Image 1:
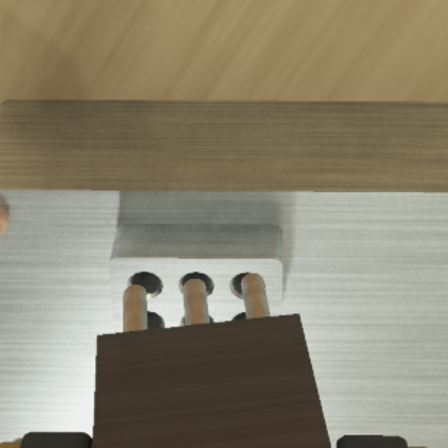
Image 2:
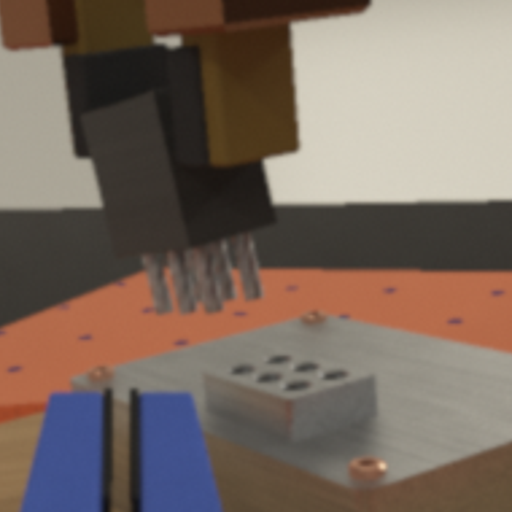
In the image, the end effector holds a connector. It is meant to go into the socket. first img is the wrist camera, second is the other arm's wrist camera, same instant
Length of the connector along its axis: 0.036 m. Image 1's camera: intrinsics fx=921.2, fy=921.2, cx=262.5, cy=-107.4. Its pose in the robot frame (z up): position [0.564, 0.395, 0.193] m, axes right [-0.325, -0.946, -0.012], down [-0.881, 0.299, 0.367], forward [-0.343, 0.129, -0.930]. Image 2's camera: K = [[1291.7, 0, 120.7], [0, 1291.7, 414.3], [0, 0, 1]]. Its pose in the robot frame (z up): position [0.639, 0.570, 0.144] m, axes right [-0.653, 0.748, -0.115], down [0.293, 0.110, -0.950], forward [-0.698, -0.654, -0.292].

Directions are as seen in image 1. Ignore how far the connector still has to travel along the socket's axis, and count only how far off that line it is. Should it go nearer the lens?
No
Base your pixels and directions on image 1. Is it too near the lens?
Yes
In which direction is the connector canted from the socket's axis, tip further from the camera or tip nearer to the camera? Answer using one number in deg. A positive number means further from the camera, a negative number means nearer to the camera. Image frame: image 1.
4
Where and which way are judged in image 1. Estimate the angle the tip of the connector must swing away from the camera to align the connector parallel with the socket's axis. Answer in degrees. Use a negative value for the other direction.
-4
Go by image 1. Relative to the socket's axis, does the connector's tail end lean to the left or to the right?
right
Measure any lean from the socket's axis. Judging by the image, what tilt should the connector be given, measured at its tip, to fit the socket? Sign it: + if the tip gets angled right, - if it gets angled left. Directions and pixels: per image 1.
8°
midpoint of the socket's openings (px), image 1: (197, 305)
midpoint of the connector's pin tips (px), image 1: (194, 312)
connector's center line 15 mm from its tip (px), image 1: (203, 402)
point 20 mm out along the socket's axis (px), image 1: (185, 419)
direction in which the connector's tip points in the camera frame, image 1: [-0.14, -0.31, 0.94]
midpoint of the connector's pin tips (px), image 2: (209, 306)
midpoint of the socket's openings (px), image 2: (286, 372)
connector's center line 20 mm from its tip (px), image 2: (181, 188)
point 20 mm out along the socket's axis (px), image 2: (277, 259)
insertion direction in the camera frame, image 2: [0.11, 0.95, 0.29]
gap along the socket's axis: 14.6 mm
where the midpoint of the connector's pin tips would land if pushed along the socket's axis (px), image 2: (217, 389)
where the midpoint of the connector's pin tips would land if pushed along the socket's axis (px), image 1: (202, 236)
